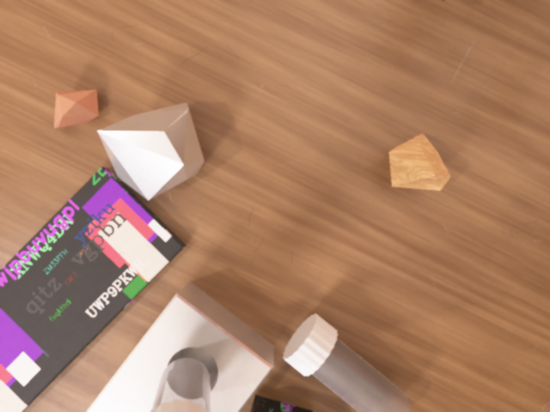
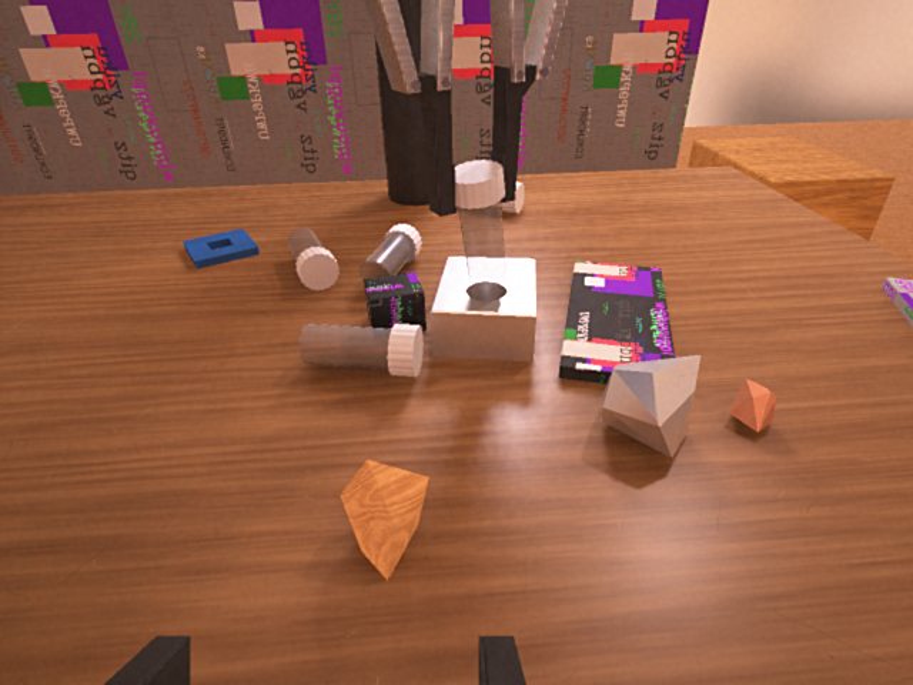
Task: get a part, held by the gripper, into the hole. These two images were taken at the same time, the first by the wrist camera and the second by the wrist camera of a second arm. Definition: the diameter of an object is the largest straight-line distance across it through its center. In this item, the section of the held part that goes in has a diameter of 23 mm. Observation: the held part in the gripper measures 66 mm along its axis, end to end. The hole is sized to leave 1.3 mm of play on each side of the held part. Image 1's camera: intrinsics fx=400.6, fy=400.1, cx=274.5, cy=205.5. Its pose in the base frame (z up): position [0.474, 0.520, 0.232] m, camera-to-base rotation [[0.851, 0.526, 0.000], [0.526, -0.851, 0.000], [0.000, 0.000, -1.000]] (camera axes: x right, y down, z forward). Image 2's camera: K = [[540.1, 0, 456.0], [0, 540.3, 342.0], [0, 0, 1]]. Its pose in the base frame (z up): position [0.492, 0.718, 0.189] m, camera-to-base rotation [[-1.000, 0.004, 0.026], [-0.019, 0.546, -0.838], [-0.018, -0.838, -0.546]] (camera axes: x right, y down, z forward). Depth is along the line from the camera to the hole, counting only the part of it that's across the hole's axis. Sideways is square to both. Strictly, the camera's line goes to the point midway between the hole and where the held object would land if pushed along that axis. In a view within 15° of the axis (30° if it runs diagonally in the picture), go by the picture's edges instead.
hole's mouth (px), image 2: (486, 290)
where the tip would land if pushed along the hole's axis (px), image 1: (188, 374)
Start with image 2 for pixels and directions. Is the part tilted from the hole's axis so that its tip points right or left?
right
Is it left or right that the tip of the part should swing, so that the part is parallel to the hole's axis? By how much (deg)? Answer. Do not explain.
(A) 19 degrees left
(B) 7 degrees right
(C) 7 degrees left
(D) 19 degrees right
C
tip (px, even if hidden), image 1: (185, 382)
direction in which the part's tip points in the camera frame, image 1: [-0.17, 0.04, 0.98]
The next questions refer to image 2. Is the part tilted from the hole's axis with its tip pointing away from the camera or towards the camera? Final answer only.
away
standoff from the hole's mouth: 8.0 mm
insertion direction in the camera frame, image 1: [0.00, 0.00, 1.00]
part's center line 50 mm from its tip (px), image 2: (478, 199)
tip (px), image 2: (488, 277)
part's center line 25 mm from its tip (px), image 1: (182, 406)
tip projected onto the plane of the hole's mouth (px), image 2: (487, 289)
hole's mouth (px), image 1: (192, 373)
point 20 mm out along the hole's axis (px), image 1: (182, 392)
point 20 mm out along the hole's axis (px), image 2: (486, 260)
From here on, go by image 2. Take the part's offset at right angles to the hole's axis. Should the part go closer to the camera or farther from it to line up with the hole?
Closer
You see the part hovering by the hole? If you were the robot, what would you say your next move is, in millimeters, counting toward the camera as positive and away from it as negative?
+1.5 mm
